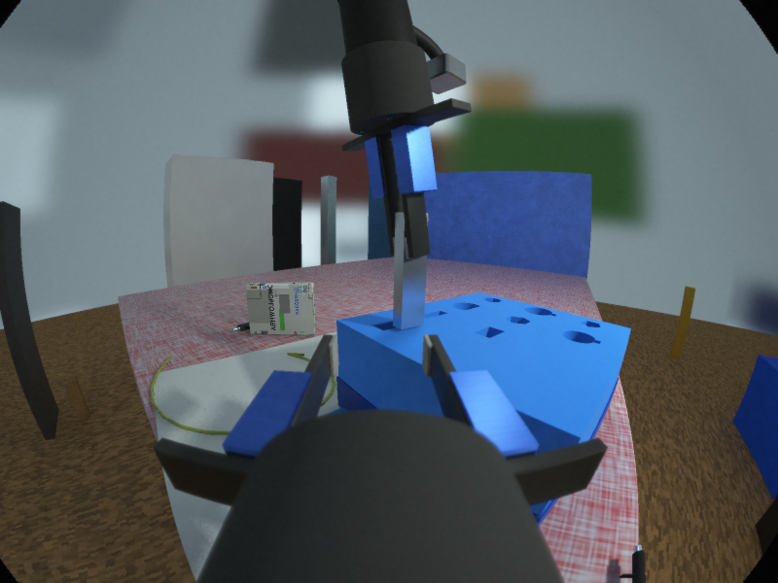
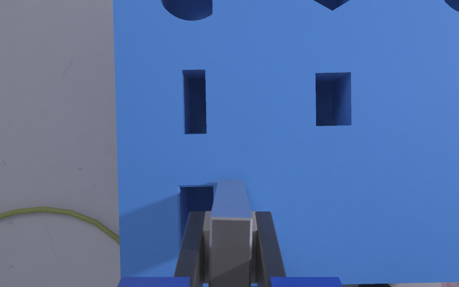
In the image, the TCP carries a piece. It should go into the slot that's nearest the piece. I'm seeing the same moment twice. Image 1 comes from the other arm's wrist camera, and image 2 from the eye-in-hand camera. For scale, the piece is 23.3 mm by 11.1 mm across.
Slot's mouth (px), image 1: (391, 324)
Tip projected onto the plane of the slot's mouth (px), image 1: (408, 328)
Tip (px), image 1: (408, 325)
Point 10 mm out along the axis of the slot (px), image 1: (391, 312)
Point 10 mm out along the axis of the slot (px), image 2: (195, 221)

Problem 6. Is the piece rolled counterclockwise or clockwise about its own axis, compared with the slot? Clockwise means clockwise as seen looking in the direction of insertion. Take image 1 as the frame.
Clockwise

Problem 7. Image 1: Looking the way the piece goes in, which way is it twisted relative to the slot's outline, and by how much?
Clockwise, 3°

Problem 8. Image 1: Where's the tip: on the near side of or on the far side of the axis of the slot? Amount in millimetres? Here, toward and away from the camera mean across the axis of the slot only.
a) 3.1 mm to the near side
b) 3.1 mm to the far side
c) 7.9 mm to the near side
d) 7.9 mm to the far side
c

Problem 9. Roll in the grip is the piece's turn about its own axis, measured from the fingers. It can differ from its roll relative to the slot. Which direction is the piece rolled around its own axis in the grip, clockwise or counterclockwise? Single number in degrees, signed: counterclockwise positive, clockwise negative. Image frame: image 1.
-1
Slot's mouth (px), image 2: (196, 217)
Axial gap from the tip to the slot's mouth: 1.9 mm
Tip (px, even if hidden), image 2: (230, 205)
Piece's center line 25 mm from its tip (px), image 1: (409, 295)
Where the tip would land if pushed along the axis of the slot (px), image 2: (230, 204)
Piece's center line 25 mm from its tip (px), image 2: (230, 215)

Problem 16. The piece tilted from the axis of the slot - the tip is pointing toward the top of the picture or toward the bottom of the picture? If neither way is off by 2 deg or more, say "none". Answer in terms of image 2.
none
